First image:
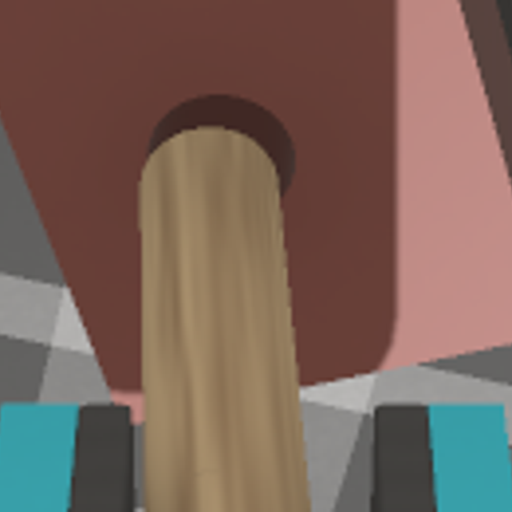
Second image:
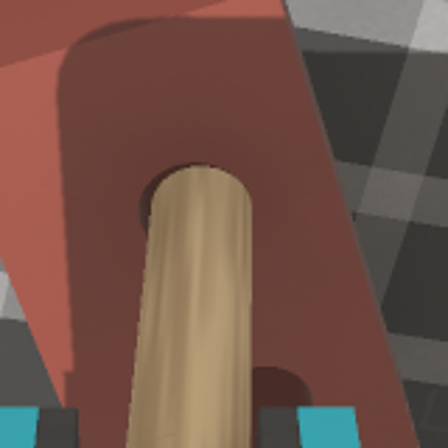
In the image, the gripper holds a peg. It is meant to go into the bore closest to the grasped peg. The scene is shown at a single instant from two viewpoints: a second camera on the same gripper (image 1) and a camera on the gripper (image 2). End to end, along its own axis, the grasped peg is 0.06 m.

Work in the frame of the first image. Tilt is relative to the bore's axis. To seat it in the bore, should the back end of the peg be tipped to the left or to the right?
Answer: left
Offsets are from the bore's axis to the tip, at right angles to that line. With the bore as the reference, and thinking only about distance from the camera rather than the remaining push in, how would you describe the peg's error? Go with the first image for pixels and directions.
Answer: Further from the camera than the target
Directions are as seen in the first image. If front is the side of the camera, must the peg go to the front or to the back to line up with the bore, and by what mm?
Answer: To the front, 1.0 mm.
